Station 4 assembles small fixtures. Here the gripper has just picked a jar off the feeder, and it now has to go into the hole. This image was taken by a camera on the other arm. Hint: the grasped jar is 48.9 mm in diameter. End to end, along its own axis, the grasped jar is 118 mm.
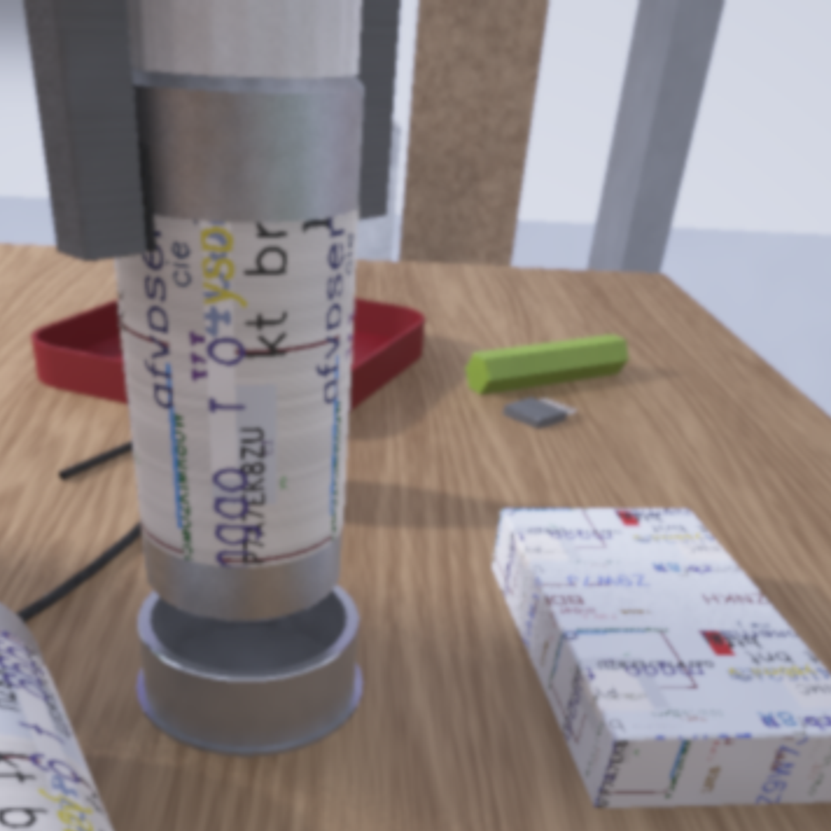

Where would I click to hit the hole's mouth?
[249, 614]
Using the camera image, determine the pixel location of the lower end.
[244, 574]
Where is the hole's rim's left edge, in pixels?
[150, 615]
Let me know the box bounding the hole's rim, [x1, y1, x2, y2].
[150, 565, 346, 671]
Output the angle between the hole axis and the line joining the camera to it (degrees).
58
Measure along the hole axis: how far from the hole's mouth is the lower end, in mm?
12 mm
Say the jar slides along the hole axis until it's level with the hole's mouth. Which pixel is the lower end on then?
[245, 614]
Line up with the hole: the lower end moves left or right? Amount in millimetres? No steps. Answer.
1 mm right
